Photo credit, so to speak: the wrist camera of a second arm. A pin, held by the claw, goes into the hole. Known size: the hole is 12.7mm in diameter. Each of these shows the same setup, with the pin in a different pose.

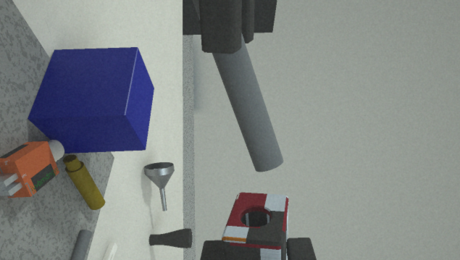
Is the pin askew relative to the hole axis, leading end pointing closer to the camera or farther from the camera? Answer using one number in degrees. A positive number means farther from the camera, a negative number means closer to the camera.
-10
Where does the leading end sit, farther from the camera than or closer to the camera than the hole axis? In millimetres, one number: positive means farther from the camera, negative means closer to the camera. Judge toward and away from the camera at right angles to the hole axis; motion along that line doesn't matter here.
-0.7
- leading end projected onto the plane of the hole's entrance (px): (270, 216)
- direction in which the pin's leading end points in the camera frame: [0.34, 0.88, 0.34]

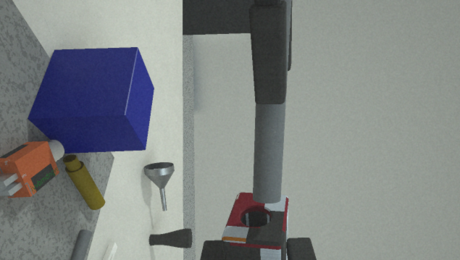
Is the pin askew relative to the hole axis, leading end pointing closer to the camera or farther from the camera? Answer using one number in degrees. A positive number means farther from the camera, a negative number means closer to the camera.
-19
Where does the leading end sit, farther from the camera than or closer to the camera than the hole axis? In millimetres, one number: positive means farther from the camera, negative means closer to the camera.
-2.0
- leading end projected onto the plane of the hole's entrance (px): (267, 218)
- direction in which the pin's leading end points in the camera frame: [-0.03, 0.98, 0.22]

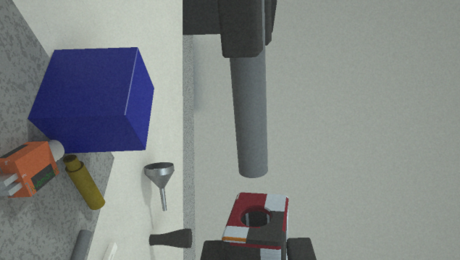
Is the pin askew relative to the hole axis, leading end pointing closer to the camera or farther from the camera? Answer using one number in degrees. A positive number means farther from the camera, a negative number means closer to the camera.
0
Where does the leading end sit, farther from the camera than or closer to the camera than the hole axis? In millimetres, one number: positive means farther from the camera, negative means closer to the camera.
0.0
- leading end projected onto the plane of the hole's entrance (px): (255, 215)
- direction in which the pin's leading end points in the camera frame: [0.05, 0.85, 0.52]

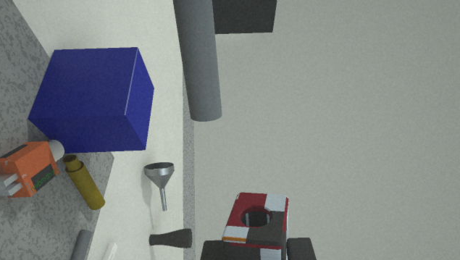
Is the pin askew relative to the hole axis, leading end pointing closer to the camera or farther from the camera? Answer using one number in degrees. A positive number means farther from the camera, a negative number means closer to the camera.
1
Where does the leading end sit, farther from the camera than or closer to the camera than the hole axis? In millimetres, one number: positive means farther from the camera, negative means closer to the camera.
3.7
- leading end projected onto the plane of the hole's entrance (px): (219, 213)
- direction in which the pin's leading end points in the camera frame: [0.04, 0.85, 0.52]
